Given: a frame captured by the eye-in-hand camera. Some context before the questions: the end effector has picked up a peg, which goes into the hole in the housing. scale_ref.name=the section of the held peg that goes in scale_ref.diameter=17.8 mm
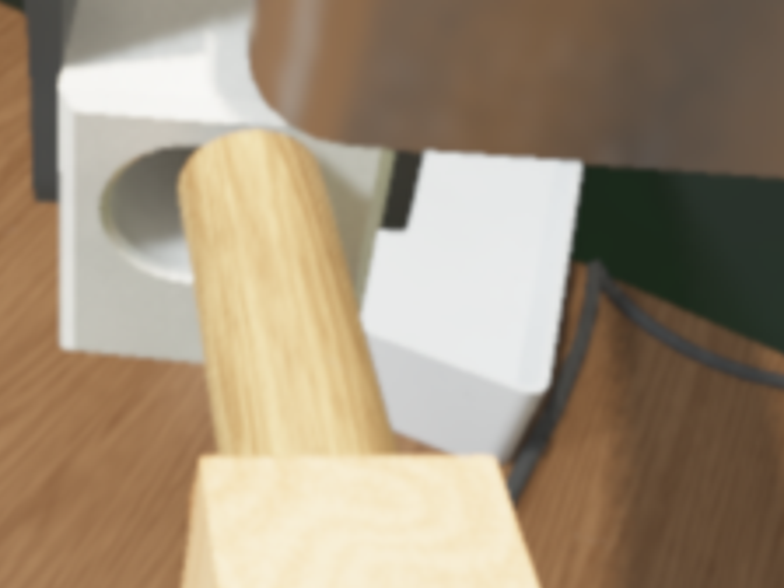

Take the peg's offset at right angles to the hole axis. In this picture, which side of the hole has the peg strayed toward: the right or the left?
It has strayed toward the right.
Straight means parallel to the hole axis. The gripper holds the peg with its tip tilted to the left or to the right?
The tip is tilted to the left.
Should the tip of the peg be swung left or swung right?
It should be swung right.
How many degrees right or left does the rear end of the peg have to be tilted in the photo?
9° left.
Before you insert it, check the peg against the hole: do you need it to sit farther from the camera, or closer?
Farther
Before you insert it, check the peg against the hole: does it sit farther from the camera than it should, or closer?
Closer
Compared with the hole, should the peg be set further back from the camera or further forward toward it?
Further back
